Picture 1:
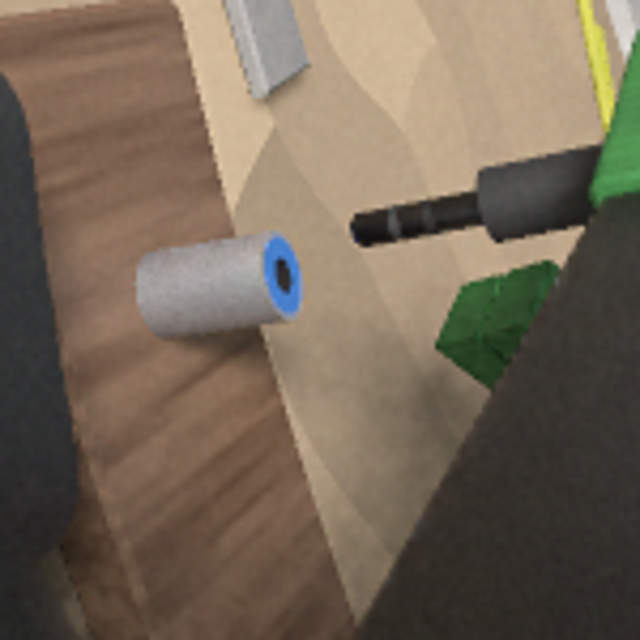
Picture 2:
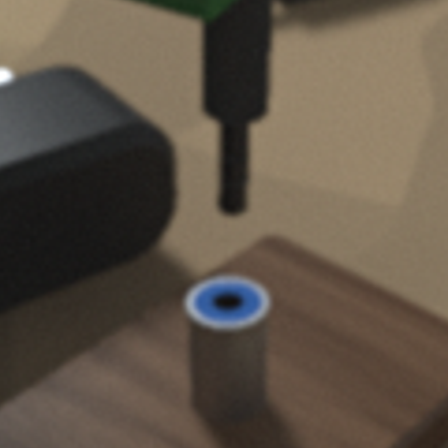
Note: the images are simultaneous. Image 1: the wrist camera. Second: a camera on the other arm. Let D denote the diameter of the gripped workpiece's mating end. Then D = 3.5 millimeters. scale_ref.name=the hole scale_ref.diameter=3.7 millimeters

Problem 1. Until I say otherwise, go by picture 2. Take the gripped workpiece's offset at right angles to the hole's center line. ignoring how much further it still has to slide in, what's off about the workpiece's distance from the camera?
it's too far
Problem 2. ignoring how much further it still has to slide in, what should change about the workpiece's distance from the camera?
make it closer
